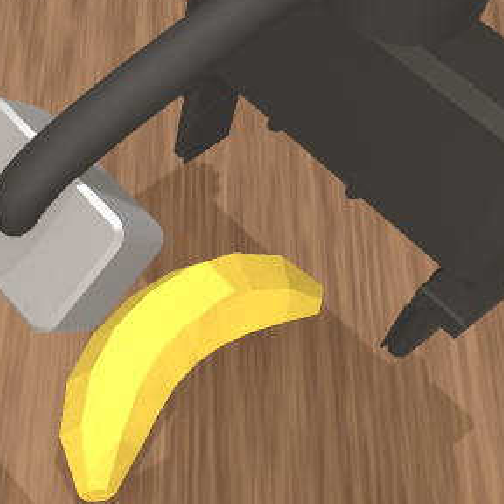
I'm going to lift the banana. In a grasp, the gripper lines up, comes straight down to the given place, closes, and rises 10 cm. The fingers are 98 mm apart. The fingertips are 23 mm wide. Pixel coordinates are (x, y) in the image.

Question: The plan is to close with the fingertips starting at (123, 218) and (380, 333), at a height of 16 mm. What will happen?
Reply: It slips out of the fingers as they lift.
